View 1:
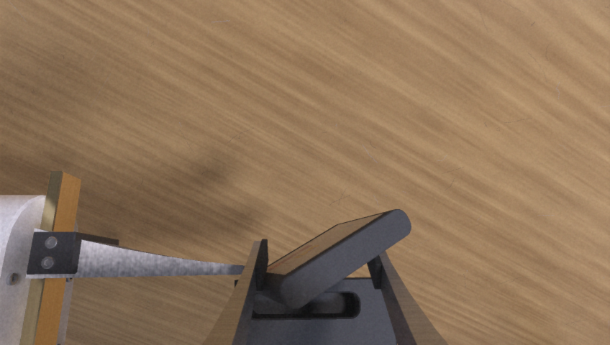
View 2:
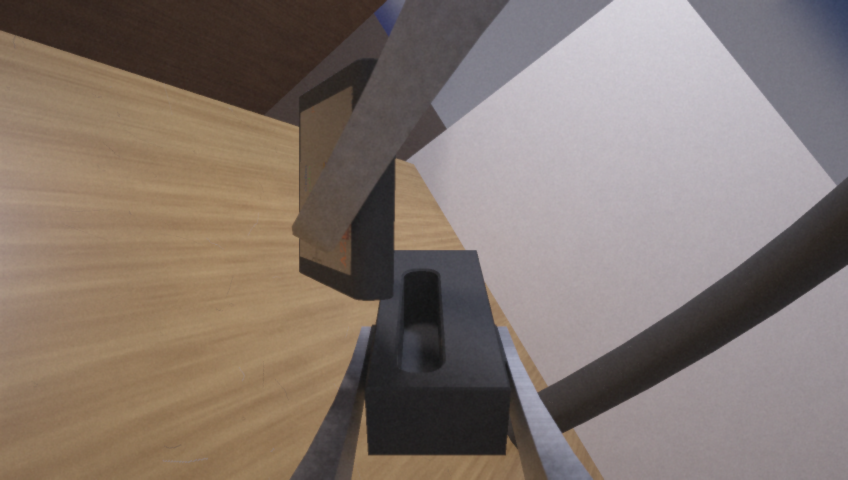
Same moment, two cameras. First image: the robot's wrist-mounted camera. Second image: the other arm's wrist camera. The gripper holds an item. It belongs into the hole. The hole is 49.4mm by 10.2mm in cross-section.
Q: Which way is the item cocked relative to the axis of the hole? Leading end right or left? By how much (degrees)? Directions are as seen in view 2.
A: 3° left
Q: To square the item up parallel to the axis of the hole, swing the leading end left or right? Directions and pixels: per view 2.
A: Right
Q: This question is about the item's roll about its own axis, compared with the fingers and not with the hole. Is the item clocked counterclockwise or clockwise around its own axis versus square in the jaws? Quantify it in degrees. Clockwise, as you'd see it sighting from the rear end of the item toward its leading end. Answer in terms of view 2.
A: 29° counterclockwise
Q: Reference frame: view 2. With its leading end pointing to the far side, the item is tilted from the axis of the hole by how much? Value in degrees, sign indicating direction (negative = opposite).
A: -18
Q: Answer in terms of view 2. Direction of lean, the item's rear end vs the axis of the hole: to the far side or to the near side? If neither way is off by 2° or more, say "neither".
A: Far side
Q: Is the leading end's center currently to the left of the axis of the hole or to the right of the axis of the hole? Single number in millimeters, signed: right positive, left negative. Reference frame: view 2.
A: -20
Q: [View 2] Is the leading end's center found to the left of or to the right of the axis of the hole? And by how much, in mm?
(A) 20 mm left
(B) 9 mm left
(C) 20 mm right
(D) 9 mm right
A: A
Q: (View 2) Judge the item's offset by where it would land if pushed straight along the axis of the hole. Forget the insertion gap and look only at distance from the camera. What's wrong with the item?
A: Too far from the camera.
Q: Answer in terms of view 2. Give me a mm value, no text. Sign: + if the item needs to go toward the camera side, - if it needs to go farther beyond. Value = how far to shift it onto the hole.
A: 3
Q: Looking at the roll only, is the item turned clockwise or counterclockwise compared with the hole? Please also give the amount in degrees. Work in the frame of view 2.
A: 29° counterclockwise
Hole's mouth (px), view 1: (302, 305)
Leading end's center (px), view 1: (303, 257)
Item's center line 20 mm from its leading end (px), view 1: (318, 256)
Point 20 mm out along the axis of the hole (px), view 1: (301, 310)
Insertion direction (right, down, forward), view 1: [0.01, 0.26, 0.97]
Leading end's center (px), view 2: (339, 283)
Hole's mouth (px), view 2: (420, 310)
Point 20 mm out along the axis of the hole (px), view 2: (420, 239)
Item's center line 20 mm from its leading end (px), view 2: (340, 204)
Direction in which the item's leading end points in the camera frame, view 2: [-0.02, 1.00, 0.08]
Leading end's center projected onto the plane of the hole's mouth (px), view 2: (341, 309)
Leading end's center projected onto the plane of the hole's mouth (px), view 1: (303, 257)
